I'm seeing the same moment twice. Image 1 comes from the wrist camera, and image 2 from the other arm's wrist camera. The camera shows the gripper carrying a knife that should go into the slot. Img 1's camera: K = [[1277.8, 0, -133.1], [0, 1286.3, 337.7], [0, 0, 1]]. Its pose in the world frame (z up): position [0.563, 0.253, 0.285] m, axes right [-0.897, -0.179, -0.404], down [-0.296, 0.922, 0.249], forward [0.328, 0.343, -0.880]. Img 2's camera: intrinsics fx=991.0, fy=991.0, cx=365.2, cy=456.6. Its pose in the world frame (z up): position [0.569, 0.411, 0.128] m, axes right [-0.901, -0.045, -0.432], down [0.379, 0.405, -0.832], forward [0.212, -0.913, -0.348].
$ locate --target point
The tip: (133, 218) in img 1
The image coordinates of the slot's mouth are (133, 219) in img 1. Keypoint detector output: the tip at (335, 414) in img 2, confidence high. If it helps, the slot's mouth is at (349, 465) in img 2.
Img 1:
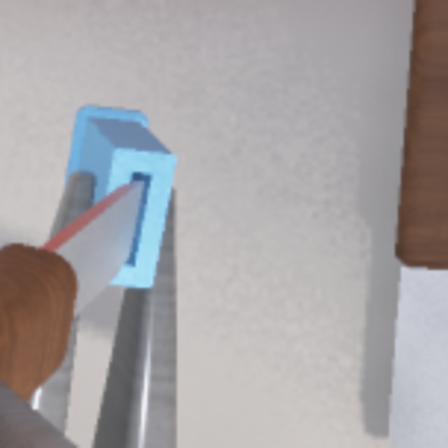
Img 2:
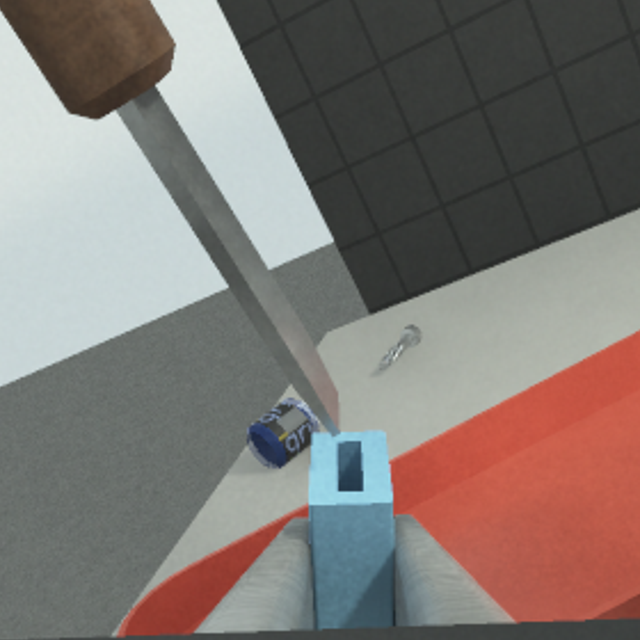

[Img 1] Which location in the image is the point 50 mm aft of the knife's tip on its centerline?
(13, 323)
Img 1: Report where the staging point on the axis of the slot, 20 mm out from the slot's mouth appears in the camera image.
(160, 256)
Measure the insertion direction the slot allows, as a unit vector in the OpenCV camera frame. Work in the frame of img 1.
[0.00, -0.35, 0.94]
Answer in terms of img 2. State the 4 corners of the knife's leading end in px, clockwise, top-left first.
(331, 396), (338, 392), (340, 434), (332, 437)
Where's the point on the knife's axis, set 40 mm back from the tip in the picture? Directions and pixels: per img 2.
(152, 122)
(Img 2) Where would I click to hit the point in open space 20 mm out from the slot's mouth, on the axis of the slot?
(344, 309)
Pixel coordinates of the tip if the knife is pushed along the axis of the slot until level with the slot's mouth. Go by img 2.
(337, 459)
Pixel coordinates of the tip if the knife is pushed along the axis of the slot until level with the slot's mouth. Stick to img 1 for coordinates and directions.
(126, 207)
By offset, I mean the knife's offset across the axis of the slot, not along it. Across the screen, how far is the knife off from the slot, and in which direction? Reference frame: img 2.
2 mm to the left
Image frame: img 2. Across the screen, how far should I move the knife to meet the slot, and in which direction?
2 mm to the right
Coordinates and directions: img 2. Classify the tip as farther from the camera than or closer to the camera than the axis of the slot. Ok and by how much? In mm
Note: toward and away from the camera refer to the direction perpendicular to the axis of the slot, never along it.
farther, 2 mm
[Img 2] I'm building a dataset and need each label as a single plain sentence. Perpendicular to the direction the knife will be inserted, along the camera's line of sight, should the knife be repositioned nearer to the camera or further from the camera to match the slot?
It should be repositioned nearer to the camera.
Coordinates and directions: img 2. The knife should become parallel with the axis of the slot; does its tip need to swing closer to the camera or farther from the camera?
closer
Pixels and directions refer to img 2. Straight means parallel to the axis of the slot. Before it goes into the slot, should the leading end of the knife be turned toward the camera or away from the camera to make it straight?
toward
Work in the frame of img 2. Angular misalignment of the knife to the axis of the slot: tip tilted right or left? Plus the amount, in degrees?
right, 27°
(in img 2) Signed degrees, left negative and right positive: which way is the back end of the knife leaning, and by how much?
-27°
